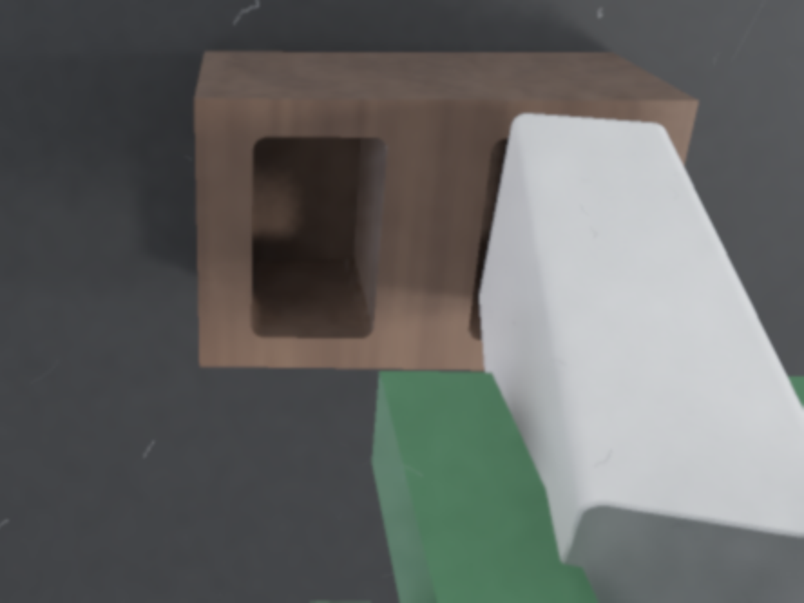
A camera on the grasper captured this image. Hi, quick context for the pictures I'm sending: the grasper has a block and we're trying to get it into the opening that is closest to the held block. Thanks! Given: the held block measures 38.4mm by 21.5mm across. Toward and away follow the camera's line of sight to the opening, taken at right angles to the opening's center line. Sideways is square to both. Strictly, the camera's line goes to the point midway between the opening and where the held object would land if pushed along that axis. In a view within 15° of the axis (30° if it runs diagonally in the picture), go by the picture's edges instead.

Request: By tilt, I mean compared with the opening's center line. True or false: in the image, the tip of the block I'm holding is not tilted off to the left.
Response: True

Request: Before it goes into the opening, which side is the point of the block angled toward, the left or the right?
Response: It's angled toward the right.

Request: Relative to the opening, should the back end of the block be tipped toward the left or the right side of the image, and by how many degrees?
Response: Toward the right side, 15 degrees

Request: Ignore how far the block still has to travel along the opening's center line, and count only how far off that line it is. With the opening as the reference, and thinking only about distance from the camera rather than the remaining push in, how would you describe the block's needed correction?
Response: Further from the camera

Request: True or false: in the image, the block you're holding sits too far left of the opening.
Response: False

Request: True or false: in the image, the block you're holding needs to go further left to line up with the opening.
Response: True
